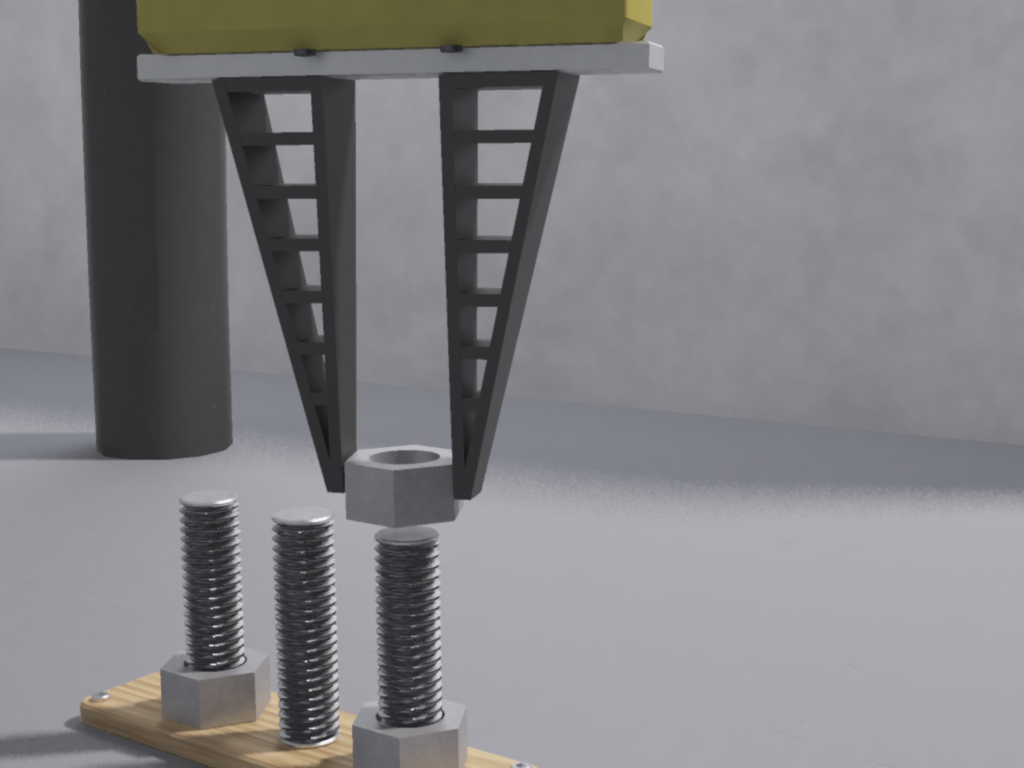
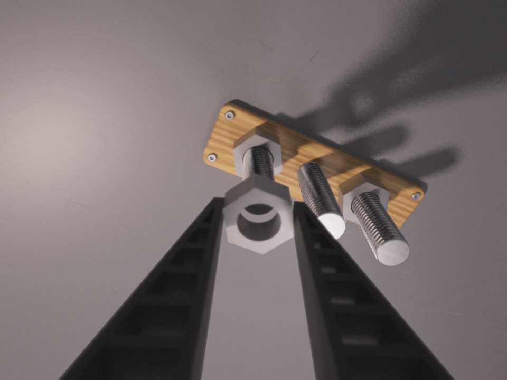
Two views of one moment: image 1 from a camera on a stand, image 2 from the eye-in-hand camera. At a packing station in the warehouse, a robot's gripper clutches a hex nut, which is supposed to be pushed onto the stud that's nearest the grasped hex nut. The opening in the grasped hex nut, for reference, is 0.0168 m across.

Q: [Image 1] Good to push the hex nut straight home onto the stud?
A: Yes. It's lined up and straight, so guide it straight on.
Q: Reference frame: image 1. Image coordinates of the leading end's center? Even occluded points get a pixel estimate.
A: (405, 513)
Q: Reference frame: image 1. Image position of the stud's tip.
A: (406, 533)
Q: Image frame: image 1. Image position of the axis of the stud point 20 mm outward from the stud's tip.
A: (405, 450)
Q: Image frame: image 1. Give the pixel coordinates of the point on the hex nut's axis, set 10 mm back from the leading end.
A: (404, 471)
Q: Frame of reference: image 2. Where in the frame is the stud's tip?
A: (258, 200)
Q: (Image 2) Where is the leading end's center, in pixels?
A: (258, 205)
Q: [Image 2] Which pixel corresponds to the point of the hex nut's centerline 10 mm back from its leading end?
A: (258, 217)
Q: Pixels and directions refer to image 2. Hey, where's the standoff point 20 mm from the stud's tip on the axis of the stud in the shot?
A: (259, 226)
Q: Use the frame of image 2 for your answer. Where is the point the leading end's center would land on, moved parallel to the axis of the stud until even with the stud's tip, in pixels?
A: (258, 199)
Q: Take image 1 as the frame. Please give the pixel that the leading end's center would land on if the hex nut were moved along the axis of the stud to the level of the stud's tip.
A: (406, 533)
